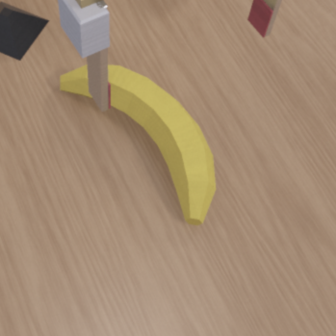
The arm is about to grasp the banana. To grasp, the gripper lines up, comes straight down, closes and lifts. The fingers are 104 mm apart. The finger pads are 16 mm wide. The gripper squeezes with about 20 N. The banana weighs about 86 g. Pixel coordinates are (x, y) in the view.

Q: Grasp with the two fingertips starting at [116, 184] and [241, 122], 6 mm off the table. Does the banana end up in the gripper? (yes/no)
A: yes
